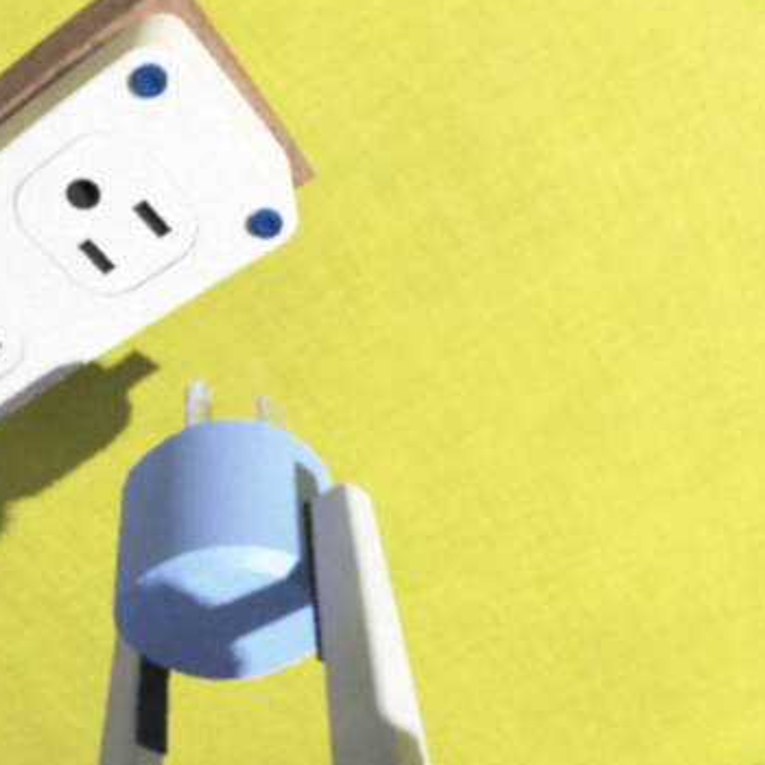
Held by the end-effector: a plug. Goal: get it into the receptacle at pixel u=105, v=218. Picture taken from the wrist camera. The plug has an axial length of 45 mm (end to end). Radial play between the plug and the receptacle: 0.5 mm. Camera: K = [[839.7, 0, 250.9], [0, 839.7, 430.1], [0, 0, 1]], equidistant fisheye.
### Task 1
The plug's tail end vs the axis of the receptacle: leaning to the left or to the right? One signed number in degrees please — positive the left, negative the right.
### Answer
-1
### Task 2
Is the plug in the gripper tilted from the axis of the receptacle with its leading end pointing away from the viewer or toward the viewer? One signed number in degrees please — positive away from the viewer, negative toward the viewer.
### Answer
0
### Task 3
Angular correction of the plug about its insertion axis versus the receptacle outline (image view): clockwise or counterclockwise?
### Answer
clockwise
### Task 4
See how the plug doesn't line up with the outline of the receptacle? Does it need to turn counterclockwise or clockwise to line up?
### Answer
clockwise
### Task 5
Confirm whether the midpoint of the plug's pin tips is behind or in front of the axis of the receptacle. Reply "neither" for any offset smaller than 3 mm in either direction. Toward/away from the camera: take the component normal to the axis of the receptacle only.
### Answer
Behind
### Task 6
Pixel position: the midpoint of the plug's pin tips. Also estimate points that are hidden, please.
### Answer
(222, 407)
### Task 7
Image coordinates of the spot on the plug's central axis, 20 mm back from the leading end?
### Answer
(225, 493)
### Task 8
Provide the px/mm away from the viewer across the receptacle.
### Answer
5.0
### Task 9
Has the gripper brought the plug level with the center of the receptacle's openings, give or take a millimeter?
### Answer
No
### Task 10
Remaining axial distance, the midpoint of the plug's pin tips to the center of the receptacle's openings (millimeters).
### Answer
19.4 mm
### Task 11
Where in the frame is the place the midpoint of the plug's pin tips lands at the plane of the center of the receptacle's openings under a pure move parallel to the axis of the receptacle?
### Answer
(222, 340)
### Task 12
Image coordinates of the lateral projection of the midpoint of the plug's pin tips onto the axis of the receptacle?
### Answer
(91, 278)
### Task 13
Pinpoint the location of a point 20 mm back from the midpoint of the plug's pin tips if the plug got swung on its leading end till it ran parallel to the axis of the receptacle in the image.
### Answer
(223, 492)
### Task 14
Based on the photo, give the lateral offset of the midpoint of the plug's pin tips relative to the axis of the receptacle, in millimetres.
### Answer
33.7
